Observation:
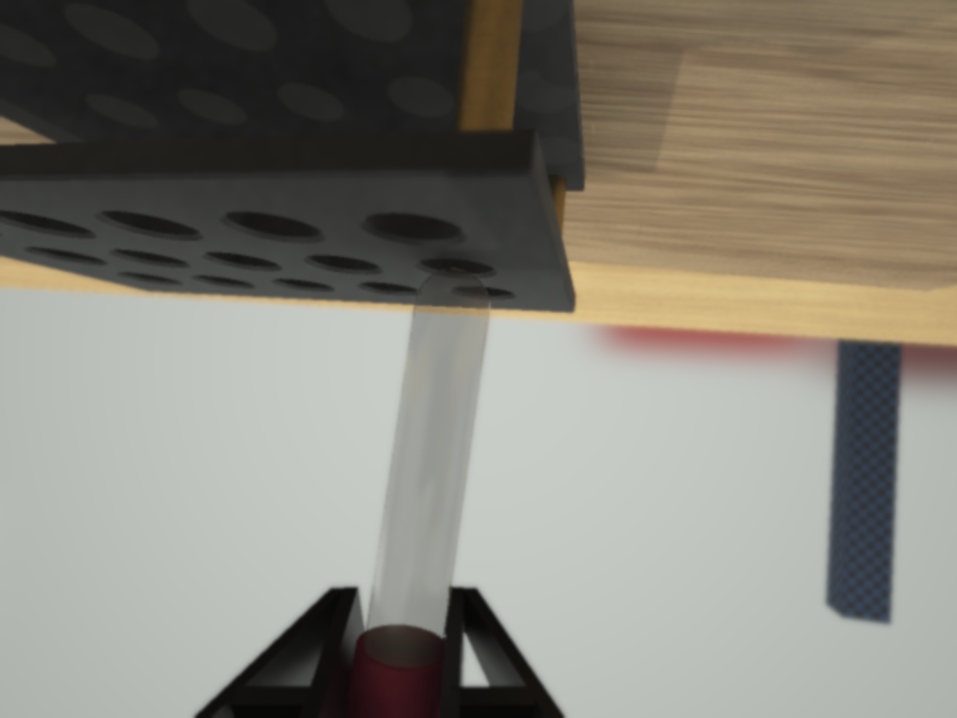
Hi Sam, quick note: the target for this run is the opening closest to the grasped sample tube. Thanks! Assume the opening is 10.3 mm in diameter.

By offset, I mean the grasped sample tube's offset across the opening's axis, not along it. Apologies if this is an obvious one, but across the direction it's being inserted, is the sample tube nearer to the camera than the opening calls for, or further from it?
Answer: nearer

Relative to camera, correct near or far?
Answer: Far

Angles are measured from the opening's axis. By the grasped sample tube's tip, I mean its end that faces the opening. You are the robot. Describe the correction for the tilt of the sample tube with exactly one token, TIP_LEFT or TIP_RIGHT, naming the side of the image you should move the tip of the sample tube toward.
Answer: TIP_LEFT

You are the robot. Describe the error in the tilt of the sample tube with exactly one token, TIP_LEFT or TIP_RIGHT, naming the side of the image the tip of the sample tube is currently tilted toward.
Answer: TIP_RIGHT

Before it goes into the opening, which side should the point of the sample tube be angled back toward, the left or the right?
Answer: It should be angled back toward the left.
